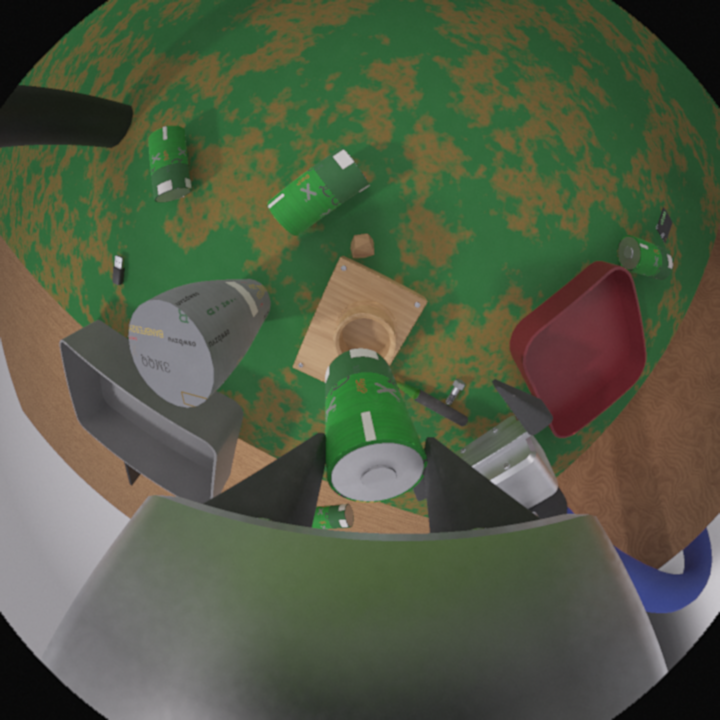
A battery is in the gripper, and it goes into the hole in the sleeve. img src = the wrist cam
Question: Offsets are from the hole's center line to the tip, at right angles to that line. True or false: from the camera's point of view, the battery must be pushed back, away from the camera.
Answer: True

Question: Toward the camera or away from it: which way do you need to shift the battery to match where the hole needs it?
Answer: Away

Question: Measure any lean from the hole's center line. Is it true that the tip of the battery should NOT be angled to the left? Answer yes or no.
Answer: yes

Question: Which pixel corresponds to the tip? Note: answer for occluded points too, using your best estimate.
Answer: (358, 378)

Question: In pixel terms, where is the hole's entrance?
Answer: (364, 344)

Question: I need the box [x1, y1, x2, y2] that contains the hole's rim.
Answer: [338, 319, 390, 367]

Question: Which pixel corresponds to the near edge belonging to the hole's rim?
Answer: (368, 319)

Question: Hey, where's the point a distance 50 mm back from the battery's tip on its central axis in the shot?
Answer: (373, 451)

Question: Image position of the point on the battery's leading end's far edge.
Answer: (354, 405)

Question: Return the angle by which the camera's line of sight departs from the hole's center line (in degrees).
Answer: 23°

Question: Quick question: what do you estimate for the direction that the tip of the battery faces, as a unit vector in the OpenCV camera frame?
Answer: [-0.11, -0.46, 0.88]

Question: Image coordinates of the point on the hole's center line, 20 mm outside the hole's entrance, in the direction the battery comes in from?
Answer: (362, 357)

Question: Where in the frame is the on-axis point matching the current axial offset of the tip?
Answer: (358, 380)

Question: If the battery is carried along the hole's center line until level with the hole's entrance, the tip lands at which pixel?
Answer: (364, 342)

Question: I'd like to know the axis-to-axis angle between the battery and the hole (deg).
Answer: 11°
